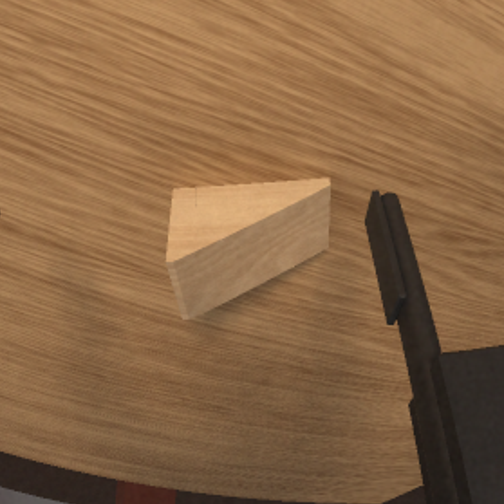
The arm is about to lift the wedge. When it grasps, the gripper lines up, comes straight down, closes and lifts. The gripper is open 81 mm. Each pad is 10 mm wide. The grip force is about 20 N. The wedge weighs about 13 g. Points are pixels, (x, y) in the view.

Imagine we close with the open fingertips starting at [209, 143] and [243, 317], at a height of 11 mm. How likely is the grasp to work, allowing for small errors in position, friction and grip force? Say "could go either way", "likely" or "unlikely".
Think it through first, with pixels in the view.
Way in: clear.
The fingers overlap it by 12 mm from their tips.
Width at the pads: 28 mm
Once gripped, the pads press on it head-on.
Weight: about 13 g
Center of mass: [234, 241], 2 mm horizontally from the middle of where it's gripped
The pads can hold that.
Answer: likely
